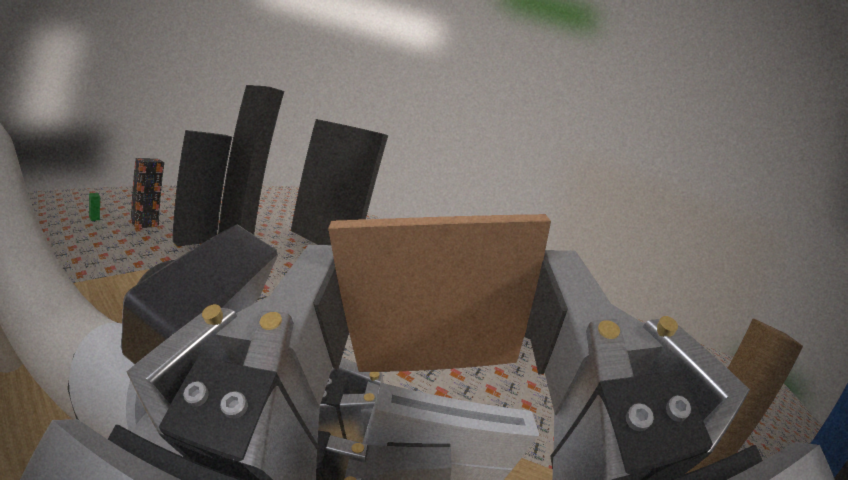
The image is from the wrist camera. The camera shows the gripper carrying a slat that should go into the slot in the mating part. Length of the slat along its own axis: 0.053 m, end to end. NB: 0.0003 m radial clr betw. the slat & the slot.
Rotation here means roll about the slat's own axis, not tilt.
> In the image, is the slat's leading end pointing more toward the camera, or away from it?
away
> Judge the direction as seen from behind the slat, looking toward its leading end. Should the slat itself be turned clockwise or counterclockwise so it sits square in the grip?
clockwise
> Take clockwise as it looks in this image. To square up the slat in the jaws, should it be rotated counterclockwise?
no
